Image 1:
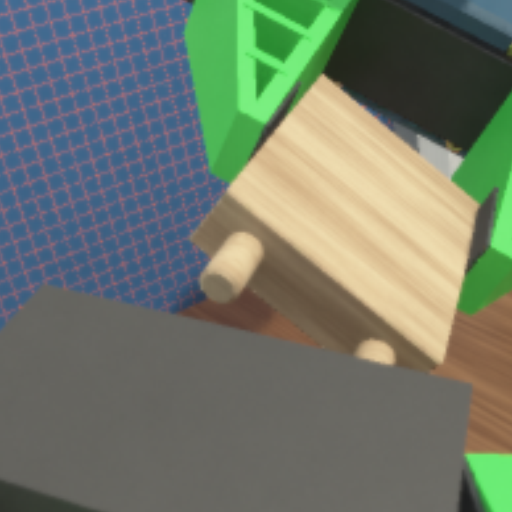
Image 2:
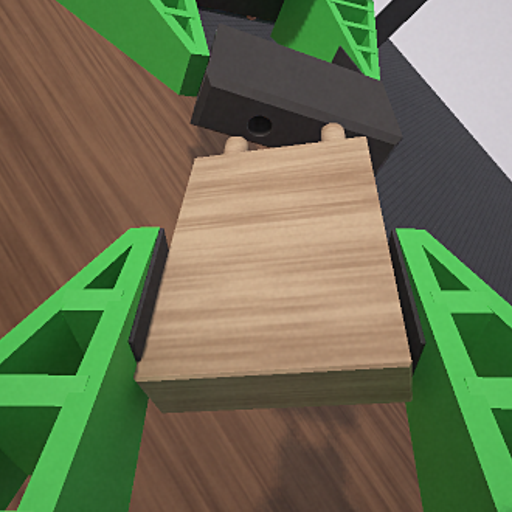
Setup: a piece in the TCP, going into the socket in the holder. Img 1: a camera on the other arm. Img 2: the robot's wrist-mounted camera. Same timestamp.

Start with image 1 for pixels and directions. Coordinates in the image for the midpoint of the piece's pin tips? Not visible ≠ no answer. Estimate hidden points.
(288, 345)
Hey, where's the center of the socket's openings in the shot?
(230, 371)
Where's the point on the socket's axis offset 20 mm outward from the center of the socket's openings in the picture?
(273, 286)
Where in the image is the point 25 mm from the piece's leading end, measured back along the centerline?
(337, 249)
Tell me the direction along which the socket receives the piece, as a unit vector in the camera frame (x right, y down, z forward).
[-0.35, 0.56, -0.75]
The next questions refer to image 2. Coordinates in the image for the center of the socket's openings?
(302, 139)
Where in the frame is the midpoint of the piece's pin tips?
(284, 137)
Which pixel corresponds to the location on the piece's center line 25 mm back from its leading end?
(281, 212)
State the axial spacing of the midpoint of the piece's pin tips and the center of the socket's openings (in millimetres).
5
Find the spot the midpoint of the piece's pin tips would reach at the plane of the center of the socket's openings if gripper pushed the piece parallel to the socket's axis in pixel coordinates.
(283, 125)
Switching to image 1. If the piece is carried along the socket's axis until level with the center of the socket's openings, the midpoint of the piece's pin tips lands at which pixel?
(278, 369)
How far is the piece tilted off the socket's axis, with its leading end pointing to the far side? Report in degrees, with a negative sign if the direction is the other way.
0
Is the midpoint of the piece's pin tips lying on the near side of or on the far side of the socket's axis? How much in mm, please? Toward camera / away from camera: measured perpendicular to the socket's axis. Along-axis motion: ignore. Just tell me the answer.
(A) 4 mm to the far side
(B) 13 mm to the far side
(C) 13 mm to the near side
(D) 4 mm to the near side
D
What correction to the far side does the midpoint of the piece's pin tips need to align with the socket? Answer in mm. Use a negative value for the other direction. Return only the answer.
4
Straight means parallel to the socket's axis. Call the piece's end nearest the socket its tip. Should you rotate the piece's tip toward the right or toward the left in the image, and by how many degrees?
Toward the right, 2°
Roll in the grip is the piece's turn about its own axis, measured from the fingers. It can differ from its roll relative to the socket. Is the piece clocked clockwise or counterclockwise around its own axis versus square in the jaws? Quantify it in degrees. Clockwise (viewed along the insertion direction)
11° counterclockwise
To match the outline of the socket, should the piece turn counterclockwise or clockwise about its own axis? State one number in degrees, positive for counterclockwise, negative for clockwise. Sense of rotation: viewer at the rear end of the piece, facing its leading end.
-32
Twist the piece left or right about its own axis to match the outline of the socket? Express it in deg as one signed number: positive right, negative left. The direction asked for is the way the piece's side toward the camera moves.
-32
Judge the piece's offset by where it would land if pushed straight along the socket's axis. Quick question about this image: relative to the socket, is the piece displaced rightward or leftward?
It's displaced rightward.
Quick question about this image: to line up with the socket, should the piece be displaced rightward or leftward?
It should be displaced leftward.
